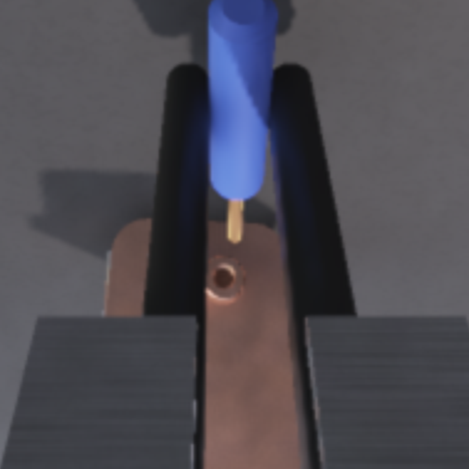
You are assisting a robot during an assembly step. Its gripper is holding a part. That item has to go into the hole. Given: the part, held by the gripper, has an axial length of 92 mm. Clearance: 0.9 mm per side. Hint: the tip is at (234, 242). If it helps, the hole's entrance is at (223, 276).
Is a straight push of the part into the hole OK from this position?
Not yet. Swing the part's rear end 5° right and 2° farther from the camera, pivoting on its tip. Then push it straight in.
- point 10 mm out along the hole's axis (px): (228, 261)
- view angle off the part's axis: 20°
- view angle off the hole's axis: 20°
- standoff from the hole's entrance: 21.3 mm
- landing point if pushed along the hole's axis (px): (224, 276)
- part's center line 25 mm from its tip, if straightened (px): (248, 195)
